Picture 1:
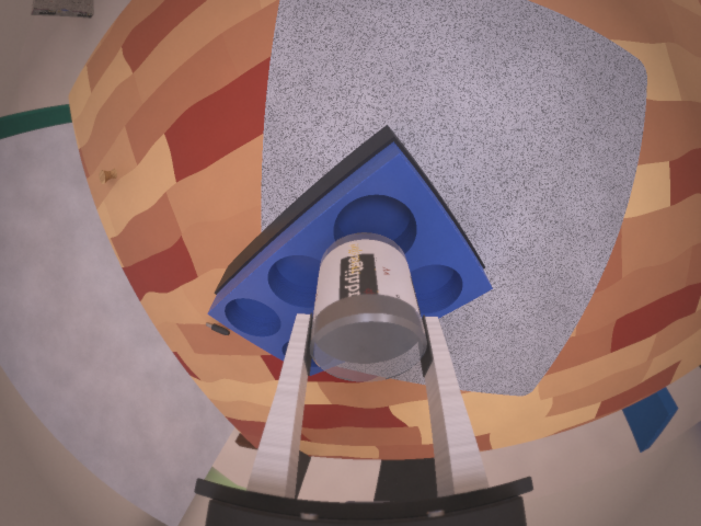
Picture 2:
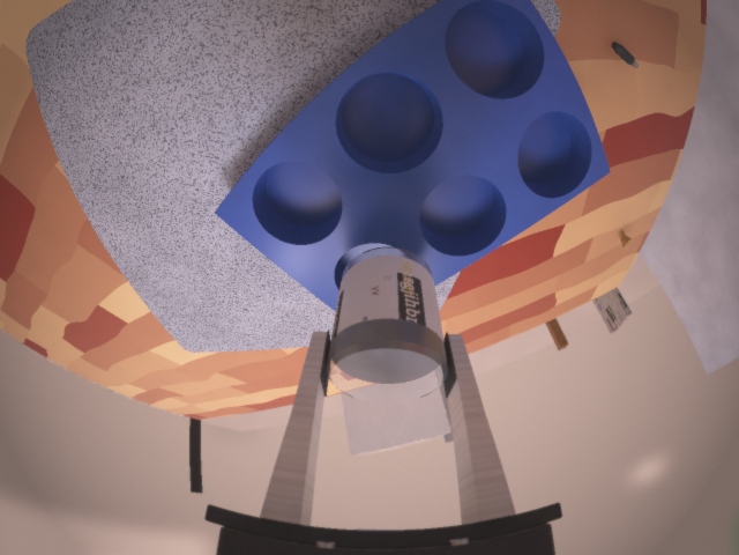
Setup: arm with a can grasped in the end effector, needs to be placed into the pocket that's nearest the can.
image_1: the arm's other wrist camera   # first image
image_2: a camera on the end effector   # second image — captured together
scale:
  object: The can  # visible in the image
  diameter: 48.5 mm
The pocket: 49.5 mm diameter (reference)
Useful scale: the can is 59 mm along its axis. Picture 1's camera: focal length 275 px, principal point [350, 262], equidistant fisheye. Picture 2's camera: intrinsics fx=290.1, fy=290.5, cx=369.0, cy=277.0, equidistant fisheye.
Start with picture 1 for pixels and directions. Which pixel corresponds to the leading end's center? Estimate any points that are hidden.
[363, 267]

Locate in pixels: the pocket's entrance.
[375, 232]

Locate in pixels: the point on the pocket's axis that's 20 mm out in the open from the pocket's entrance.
[377, 253]

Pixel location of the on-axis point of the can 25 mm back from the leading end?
[365, 299]

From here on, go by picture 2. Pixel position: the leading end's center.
[387, 282]

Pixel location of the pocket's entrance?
[374, 278]

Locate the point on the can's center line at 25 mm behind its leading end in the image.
[387, 317]

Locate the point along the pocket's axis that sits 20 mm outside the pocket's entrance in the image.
[374, 300]

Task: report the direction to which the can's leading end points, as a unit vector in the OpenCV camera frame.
[0.05, -0.65, 0.76]

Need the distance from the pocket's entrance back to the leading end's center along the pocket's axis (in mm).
18

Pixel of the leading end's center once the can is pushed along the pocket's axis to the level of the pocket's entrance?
[386, 262]

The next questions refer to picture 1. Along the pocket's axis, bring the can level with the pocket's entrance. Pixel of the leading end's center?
[363, 249]

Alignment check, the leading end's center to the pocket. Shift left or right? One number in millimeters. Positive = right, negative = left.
8

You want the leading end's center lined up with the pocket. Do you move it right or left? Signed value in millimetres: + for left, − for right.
-8

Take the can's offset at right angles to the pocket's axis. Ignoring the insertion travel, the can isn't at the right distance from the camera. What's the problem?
It's too far from the camera.

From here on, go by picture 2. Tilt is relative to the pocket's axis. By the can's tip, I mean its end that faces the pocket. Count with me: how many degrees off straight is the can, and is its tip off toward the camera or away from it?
2 degrees, toward the camera.

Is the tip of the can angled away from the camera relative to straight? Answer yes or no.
no
